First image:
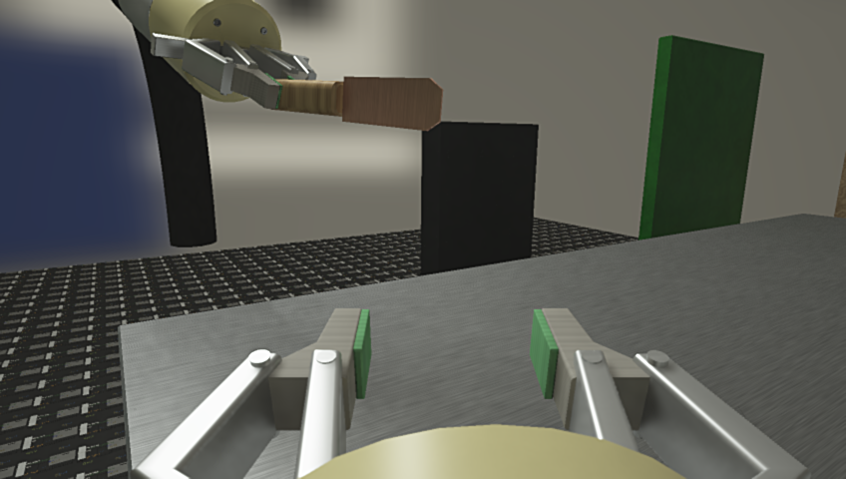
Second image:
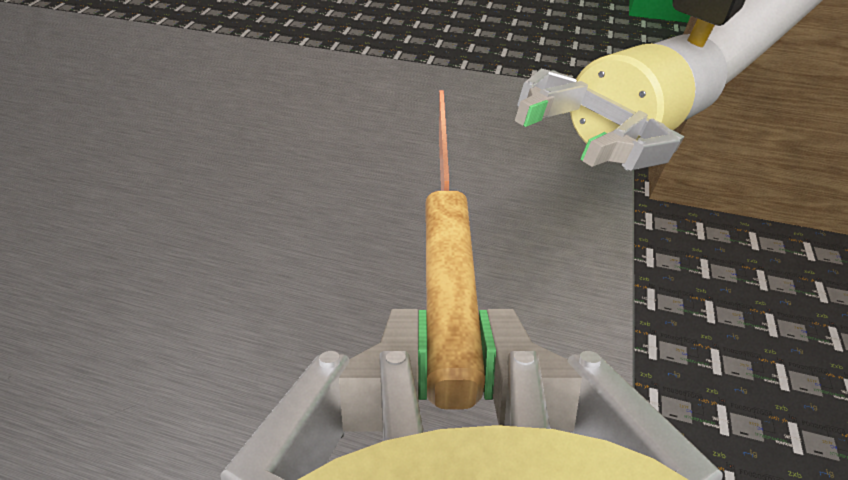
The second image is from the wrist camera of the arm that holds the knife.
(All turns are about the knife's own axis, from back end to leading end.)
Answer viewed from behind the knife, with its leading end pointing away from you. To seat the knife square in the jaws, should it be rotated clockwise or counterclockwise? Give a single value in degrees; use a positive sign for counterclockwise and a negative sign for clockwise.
-0.6
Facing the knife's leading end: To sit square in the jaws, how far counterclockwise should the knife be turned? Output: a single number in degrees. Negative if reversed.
+0.6
